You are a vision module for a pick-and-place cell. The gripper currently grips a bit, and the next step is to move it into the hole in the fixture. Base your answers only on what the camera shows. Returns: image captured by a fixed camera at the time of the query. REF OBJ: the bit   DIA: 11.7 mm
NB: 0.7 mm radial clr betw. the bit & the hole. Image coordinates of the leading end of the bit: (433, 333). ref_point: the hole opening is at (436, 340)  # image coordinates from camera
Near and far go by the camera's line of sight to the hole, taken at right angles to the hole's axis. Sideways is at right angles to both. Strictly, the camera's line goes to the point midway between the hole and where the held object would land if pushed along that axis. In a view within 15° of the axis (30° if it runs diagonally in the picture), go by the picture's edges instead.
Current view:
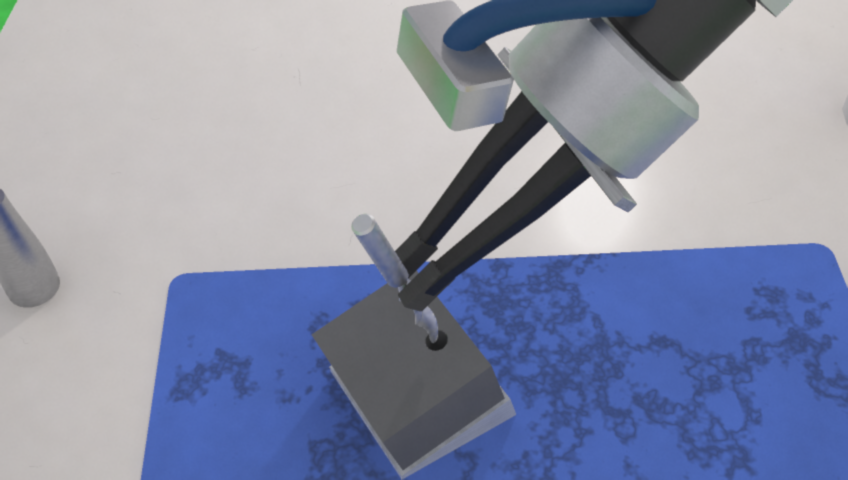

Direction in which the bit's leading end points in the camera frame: [0.29, 0.49, 0.82]
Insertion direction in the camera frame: [0.23, 0.52, 0.82]
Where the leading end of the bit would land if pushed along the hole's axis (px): (438, 342)
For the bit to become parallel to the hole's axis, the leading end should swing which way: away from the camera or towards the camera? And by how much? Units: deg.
Towards, 0.2°
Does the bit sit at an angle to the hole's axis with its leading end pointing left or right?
Right
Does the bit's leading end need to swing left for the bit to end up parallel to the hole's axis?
Yes
